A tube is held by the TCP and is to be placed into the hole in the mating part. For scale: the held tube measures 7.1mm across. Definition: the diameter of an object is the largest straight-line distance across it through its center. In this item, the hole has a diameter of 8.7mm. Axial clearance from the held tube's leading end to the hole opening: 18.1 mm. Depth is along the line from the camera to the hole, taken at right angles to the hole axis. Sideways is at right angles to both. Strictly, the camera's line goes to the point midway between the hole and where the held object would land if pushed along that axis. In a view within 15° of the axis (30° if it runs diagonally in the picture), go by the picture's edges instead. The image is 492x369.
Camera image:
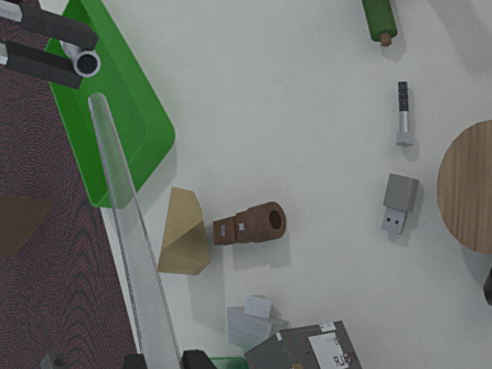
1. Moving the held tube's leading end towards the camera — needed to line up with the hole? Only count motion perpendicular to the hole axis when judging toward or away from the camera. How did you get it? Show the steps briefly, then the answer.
Leading end at (97, 101), hole at (87, 64)
Gap along the axis ≈ 18.1 mm
Pushed straight in, it lands at (90, 86)
Its miss has a component of 21.5 px away from the camera
Scale that way ≈ 2.28 px/mm
Offset = 21.5 / 2.28 = 9.4 mm
Answer: Yes

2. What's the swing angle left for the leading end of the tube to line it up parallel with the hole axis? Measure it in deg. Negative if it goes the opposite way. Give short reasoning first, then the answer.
Leading end at (97, 101)
50 mm back along its center line: (113, 161)
If it were straight, that would be at (122, 158)
The difference has a component of 8.8 px left
At about 3.33 px/mm, that's 8.8 / 3.33 = 2.6 mm
Its rear end leans asin(2.6 / 50) = 3° that way, so its leading end points right
Answer: 3
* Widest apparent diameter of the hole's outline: 21 px
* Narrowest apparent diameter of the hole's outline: 20 px
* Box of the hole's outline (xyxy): [76, 53, 97, 74]
